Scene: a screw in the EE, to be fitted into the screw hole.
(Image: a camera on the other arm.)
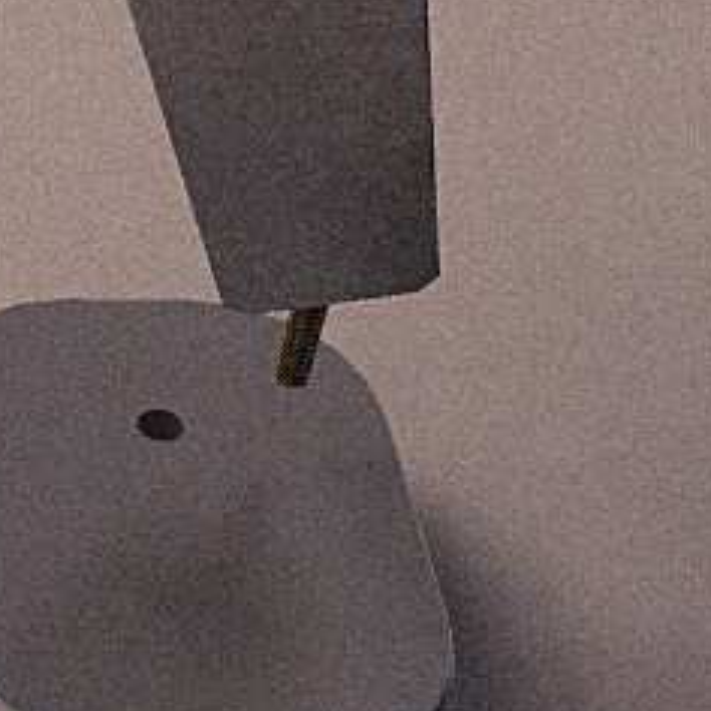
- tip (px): [290, 377]
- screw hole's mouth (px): [160, 425]
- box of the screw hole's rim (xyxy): [136, 409, 183, 441]
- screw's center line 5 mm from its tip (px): [302, 334]
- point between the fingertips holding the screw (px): [328, 252]
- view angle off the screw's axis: 49°
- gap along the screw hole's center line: 7.0 mm
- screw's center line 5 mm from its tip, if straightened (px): [302, 334]
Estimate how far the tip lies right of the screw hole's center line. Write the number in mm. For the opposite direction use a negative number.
+9.6
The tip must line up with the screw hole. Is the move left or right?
left
